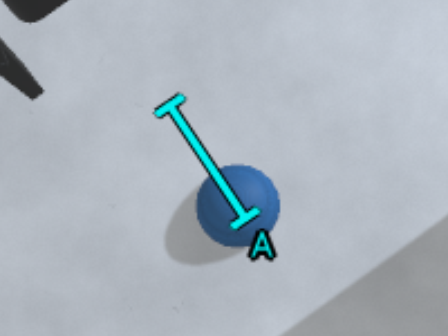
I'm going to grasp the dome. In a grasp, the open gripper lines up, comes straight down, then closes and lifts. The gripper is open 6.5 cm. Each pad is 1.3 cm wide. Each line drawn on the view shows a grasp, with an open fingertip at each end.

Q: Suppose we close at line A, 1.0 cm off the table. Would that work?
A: No.
